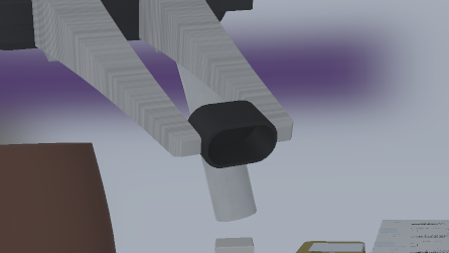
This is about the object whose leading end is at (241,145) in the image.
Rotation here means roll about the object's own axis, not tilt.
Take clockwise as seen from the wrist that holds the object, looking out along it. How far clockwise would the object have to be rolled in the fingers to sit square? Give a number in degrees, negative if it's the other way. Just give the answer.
0
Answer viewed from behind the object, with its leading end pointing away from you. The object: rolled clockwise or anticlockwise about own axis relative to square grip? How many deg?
0°
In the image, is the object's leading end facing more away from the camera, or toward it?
Toward
